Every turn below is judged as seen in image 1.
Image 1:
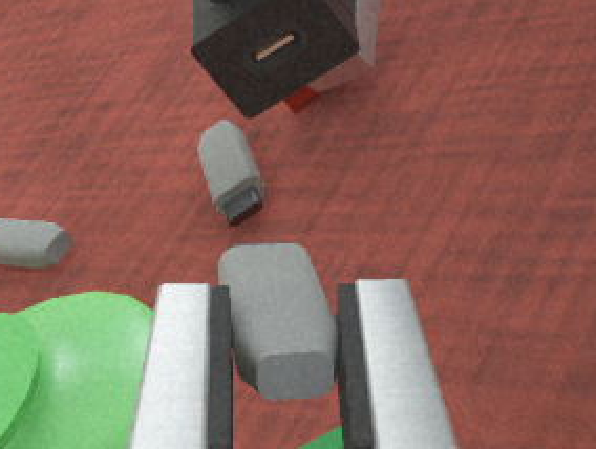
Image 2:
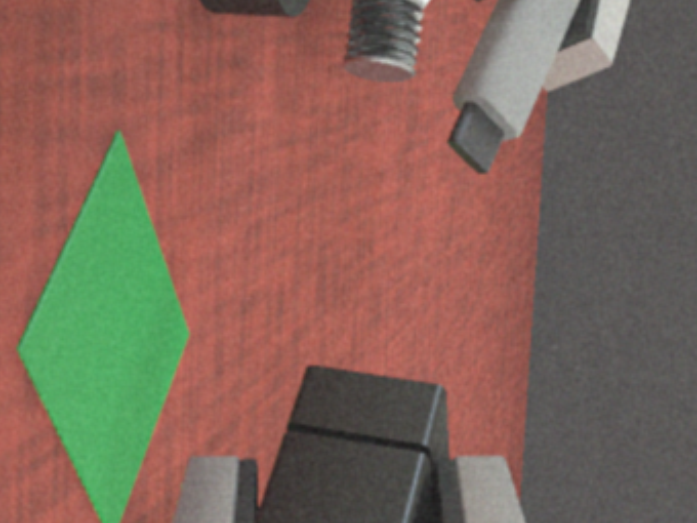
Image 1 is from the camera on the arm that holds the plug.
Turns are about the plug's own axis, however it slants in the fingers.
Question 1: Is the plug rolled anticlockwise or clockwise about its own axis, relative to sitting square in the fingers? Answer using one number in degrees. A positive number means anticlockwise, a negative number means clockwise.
1

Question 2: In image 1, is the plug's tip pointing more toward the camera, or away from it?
away

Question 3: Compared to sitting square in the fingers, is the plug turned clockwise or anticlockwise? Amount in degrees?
anticlockwise, 1°
